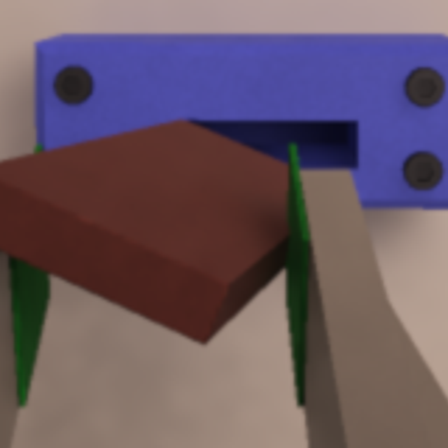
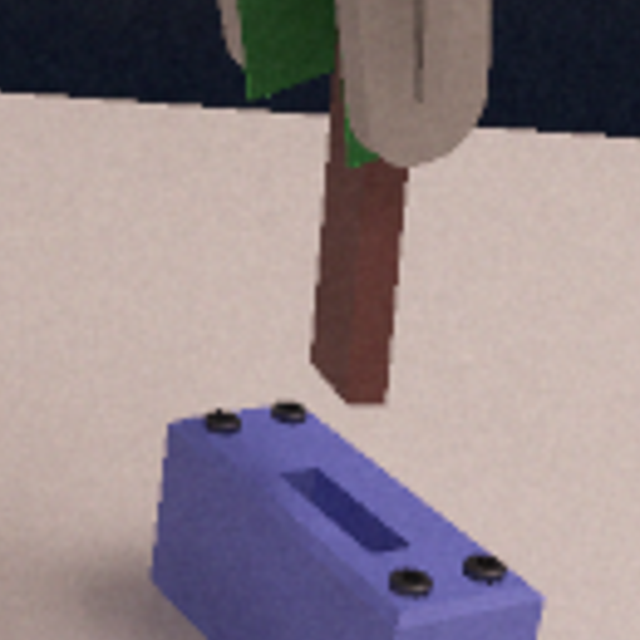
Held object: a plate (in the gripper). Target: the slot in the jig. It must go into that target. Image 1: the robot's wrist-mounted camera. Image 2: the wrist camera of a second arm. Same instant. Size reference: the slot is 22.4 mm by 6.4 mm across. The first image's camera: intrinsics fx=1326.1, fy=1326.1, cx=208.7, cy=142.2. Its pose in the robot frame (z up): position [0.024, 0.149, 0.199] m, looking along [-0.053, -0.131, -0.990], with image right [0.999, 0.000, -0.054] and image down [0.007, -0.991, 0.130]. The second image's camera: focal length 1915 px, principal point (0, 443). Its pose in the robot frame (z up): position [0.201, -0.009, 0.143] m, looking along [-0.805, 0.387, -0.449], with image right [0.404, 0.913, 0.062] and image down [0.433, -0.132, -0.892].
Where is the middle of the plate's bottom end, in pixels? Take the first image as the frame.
(254, 172)

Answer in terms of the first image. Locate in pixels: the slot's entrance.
(272, 144)

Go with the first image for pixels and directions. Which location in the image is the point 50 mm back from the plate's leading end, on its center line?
(133, 232)

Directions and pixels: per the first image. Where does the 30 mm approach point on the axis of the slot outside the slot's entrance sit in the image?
(270, 180)

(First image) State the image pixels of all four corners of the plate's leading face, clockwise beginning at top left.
(182, 118), (344, 188), (328, 227), (167, 156)

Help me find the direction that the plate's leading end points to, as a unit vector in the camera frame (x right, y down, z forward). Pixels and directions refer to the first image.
[0.23, -0.08, 0.97]

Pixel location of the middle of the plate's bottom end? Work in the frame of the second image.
(346, 384)

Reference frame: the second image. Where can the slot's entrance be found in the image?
(343, 509)

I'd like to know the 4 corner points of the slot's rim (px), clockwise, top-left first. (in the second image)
(276, 473), (317, 467), (413, 546), (371, 554)

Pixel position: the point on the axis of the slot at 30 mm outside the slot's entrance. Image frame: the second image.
(377, 294)

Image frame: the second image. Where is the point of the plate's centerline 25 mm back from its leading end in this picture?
(363, 186)

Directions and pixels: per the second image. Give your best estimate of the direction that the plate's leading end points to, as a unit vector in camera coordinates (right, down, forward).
[-0.04, 0.96, 0.28]

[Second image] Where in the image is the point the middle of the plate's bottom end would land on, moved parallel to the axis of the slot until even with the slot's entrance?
(327, 503)

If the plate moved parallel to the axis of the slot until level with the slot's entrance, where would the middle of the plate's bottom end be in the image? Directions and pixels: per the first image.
(257, 152)

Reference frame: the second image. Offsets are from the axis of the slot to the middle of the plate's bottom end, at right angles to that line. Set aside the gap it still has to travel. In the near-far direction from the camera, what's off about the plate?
It's too far from the camera.

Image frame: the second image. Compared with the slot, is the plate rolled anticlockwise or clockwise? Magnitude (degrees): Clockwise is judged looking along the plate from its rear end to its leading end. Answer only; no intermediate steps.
Clockwise, 22°

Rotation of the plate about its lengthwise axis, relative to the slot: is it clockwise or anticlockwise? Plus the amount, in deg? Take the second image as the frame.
Clockwise, 22°

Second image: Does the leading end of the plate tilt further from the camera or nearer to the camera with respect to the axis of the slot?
Nearer

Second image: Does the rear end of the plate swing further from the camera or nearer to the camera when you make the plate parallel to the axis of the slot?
Nearer

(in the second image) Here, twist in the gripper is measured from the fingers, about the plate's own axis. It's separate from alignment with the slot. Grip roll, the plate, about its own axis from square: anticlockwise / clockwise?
Clockwise

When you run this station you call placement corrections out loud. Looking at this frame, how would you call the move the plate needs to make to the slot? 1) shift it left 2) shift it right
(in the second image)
2

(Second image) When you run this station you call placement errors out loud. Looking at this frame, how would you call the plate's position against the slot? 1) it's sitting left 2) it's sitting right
1

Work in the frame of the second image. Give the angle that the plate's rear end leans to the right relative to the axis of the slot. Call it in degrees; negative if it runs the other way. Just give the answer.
-4

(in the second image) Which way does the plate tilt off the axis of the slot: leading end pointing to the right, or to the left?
Right

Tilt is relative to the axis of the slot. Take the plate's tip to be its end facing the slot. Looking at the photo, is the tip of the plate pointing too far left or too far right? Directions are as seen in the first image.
It's pointing too far right.

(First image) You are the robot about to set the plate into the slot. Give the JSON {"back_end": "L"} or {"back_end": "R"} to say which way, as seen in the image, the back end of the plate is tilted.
{"back_end": "L"}
